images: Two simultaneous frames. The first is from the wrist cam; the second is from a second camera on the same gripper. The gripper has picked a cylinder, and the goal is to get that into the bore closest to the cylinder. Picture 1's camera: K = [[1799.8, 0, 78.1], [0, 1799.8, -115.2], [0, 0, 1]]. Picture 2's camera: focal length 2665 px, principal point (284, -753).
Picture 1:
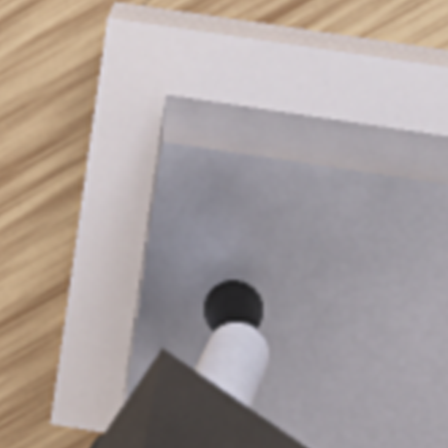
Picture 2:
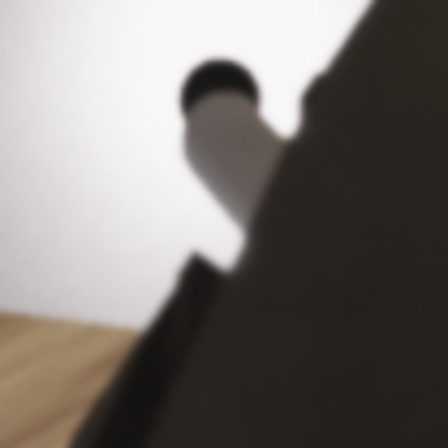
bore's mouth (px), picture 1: (233, 309)
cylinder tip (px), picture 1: (238, 353)
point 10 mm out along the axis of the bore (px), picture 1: (237, 337)
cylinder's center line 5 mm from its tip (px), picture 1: (229, 373)
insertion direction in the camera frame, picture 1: [0.06, -0.01, 1.00]
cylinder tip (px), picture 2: (223, 140)
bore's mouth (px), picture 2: (220, 99)
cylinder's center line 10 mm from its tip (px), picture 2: (260, 179)
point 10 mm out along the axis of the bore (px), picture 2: (223, 148)
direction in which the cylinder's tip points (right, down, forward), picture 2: [-0.23, 0.10, 0.97]
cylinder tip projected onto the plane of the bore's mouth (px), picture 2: (219, 84)
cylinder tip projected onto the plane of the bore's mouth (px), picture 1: (234, 319)
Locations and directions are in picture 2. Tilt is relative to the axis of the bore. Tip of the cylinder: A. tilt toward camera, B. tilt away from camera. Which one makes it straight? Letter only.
A
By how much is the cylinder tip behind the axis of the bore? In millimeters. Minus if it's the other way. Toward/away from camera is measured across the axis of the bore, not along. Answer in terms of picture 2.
-0.9
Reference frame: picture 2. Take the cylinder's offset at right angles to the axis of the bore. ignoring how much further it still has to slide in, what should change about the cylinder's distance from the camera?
make it farther
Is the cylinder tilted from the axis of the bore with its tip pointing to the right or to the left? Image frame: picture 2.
left
